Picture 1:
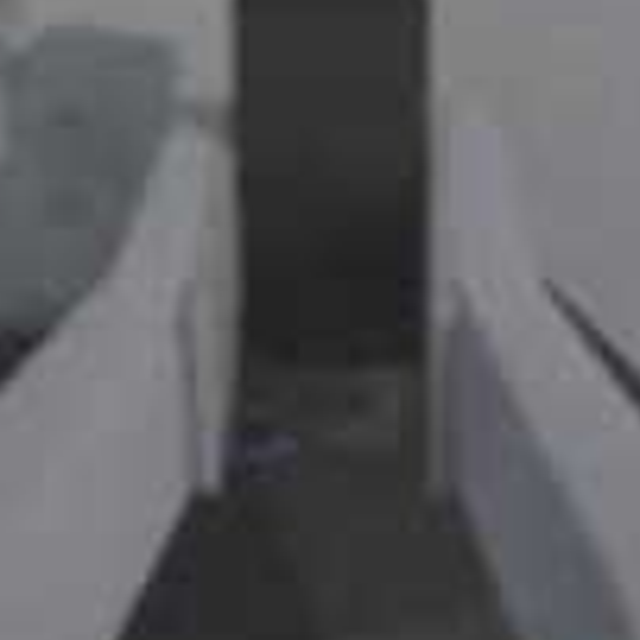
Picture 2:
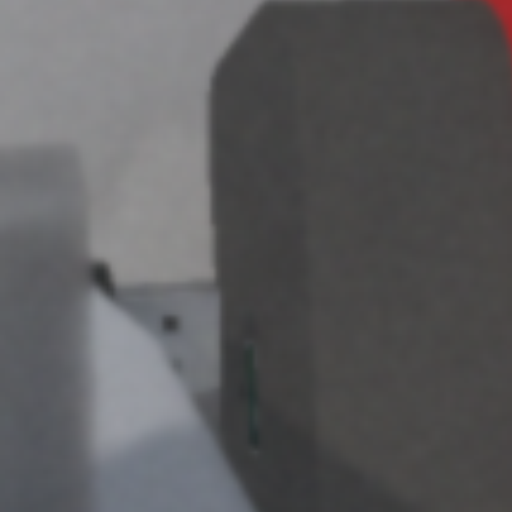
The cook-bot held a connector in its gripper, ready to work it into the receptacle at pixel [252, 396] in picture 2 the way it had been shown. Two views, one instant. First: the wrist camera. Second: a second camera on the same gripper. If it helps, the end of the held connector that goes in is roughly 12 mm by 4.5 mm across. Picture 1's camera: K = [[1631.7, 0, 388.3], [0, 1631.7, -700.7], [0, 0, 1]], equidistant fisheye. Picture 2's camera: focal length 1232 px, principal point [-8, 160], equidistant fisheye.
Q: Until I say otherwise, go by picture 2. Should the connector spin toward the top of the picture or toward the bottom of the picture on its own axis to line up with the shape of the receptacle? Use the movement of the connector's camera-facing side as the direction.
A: up
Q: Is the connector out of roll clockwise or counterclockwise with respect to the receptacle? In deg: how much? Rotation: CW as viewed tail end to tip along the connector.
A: clockwise, 23°
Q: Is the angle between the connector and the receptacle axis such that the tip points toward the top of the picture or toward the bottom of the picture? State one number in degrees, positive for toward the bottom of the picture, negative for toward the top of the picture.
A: 0
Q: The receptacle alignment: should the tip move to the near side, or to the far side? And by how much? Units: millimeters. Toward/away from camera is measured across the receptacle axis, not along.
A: far side, 8.8 mm
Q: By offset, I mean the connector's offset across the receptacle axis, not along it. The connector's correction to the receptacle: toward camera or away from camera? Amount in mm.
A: Away from camera, 8.8 mm.
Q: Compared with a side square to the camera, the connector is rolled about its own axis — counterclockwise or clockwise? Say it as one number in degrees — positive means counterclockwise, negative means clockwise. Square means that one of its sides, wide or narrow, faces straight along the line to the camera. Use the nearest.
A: -24
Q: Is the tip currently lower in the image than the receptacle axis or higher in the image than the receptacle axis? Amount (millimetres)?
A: higher, 7.3 mm
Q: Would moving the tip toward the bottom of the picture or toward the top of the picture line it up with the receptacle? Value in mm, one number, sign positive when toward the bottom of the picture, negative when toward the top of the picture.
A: 7.3
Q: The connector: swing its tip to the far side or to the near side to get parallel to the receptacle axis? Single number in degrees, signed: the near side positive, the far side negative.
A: 0
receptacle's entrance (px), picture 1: [236, 437]
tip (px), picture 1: [337, 433]
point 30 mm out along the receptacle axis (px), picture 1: [224, 203]
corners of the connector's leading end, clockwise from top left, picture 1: [276, 418], [399, 419], [399, 447], [273, 445]
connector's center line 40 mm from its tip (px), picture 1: [331, 92]
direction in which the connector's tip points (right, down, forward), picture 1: [0.00, 1.00, 0.00]
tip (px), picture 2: [218, 335]
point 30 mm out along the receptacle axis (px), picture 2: [1, 409]
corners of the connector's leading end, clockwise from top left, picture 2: [216, 278], [223, 293], [220, 392], [214, 375]
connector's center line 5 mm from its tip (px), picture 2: [174, 338]
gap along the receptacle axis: 5.1 mm
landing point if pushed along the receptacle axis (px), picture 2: [263, 333]
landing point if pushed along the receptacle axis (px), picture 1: [337, 469]
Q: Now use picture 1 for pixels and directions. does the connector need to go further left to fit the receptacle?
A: yes
